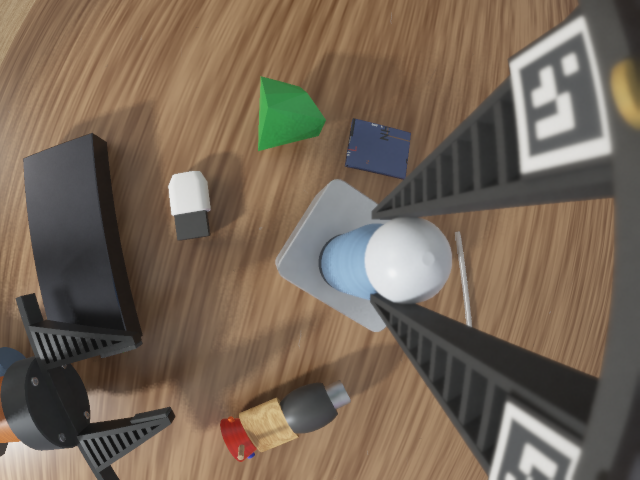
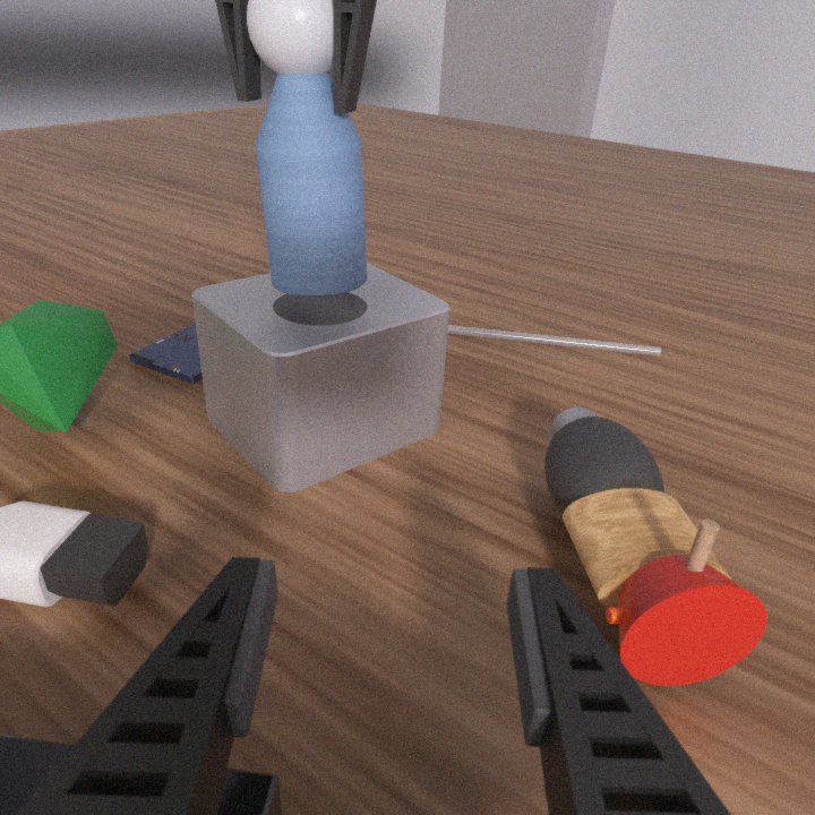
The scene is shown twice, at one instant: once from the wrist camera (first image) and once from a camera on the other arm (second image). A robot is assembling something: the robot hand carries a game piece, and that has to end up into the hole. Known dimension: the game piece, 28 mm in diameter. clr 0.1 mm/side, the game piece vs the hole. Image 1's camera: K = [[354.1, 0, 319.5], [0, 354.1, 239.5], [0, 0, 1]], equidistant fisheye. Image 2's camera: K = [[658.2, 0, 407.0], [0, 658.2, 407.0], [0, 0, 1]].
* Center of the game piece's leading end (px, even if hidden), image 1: (350, 263)
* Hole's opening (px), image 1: (347, 262)
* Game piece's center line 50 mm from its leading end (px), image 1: (389, 261)
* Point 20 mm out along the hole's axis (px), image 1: (357, 265)
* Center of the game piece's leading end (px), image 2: (319, 281)
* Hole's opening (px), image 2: (320, 305)
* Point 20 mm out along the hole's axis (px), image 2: (319, 240)
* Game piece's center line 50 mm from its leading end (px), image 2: (304, 93)
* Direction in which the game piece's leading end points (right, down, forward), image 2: [0.01, 0.88, 0.48]
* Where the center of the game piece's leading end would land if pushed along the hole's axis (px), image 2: (320, 305)
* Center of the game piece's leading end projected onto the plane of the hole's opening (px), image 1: (347, 262)
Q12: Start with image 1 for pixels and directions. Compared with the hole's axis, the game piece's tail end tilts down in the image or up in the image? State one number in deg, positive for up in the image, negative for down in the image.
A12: 4
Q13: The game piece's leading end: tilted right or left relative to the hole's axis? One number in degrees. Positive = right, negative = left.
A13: -1
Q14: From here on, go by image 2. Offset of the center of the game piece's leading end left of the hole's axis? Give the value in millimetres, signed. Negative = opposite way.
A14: 0.0
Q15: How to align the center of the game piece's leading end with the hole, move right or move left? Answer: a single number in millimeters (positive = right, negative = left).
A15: 0.0
